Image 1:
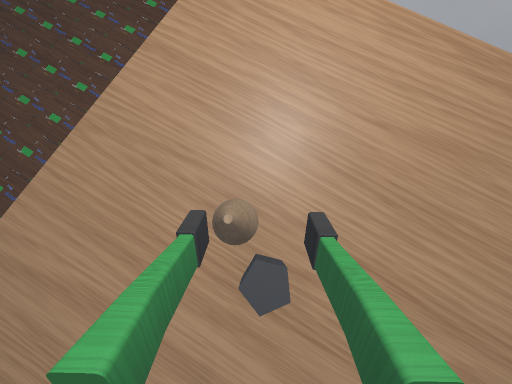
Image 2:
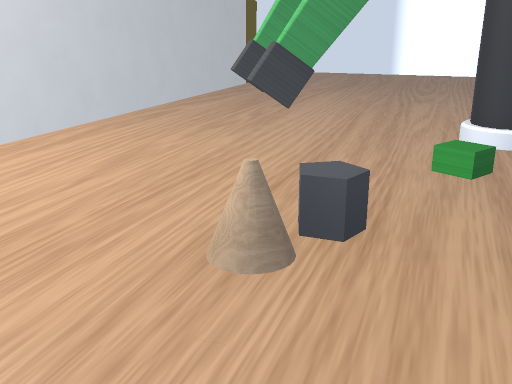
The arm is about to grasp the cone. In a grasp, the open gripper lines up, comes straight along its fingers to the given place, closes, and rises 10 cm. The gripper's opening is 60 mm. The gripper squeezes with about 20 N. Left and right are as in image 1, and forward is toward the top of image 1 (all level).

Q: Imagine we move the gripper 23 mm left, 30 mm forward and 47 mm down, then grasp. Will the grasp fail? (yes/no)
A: yes
